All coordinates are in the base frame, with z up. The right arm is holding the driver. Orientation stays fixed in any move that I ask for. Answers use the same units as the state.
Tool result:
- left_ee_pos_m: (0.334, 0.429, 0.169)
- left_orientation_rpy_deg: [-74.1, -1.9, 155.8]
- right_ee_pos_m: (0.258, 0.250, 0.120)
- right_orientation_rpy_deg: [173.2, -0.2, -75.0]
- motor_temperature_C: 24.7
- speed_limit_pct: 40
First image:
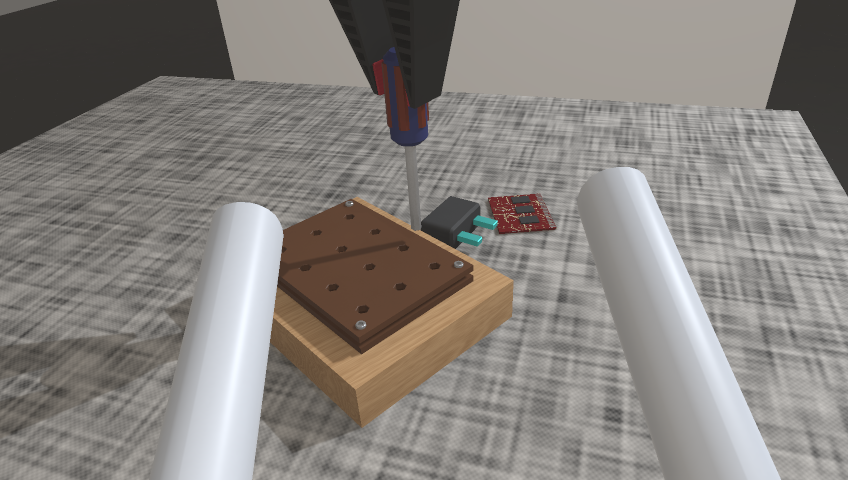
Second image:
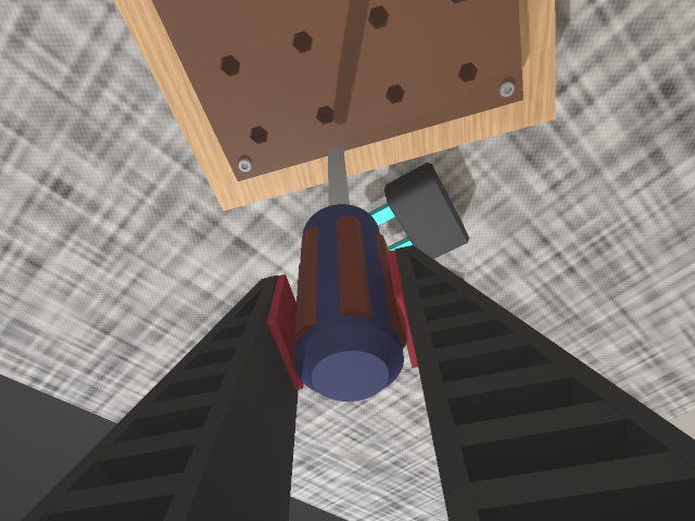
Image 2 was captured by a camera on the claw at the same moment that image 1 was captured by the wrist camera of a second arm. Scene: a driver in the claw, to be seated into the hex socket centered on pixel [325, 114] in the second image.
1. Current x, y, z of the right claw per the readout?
(0.258, 0.250, 0.120)
